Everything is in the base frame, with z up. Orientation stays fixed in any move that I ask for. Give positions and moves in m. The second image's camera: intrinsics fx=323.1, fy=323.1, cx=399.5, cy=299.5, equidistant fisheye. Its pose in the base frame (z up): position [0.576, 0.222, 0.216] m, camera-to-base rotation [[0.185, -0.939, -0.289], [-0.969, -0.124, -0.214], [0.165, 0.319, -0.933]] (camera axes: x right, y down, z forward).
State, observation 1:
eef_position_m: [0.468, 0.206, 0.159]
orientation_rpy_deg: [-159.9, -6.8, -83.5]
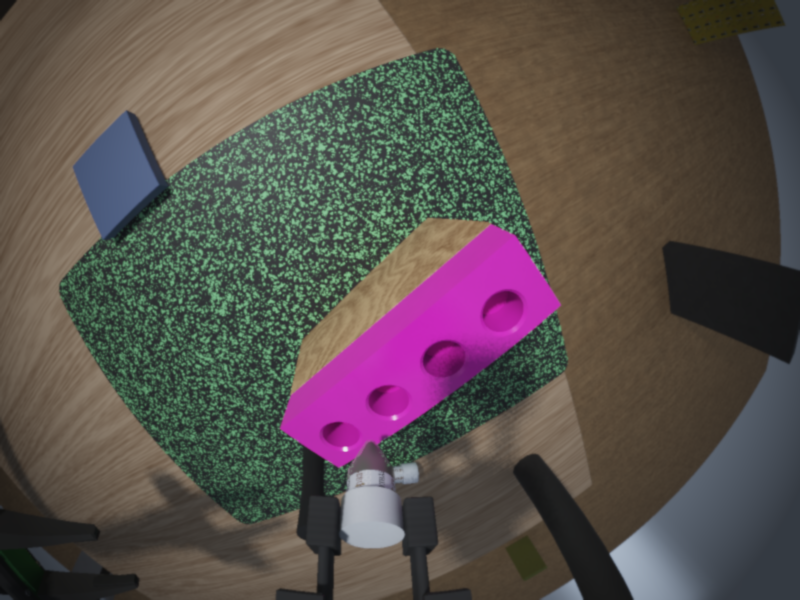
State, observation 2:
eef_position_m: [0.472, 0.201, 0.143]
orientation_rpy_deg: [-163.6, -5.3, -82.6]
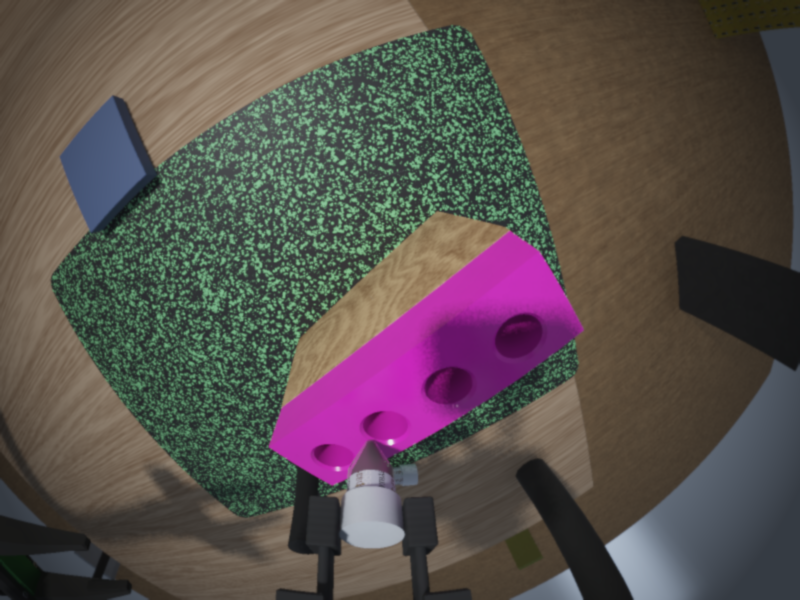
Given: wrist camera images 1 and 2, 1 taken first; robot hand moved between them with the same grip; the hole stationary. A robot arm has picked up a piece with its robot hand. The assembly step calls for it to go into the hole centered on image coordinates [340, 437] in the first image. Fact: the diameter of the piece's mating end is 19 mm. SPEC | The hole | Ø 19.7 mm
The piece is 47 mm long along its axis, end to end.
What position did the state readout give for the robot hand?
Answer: [0.472, 0.201, 0.143]

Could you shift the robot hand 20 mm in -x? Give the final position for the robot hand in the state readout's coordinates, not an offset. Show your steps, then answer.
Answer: Now at [0.472, 0.201, 0.143]
Move by [-0.020, 0.000, 0.000]
x: 0.472 - 0.020 = 0.452
y: 0.201 + 0.000 = 0.201
z: 0.143 + 0.000 = 0.143
Answer: [0.452, 0.201, 0.143]

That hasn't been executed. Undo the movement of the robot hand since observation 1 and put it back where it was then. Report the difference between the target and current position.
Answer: [-0.004, 0.005, 0.016]
